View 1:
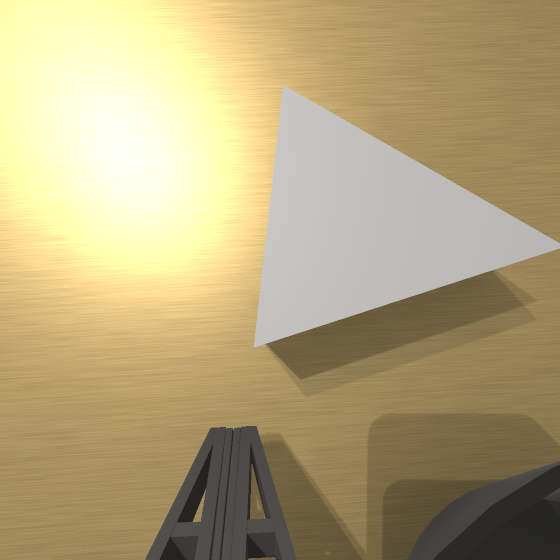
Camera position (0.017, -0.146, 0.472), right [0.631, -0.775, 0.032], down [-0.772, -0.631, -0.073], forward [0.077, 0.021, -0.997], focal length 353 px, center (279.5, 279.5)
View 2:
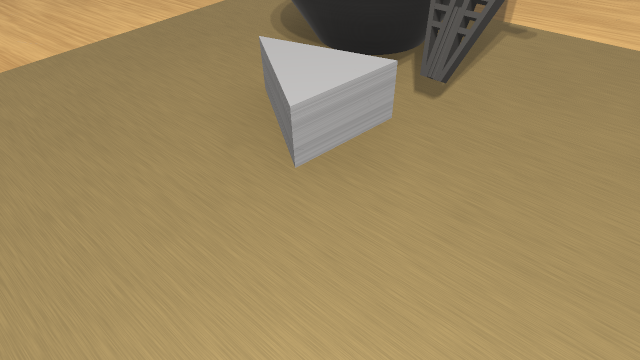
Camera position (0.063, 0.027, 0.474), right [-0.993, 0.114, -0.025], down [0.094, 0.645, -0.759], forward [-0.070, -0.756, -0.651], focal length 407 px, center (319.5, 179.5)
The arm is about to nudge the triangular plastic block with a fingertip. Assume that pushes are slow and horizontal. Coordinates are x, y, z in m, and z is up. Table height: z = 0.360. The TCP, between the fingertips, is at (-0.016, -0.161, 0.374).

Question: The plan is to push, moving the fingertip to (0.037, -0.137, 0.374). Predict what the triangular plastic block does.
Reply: It slides, and turns clockwise by about 35° (seen from above).
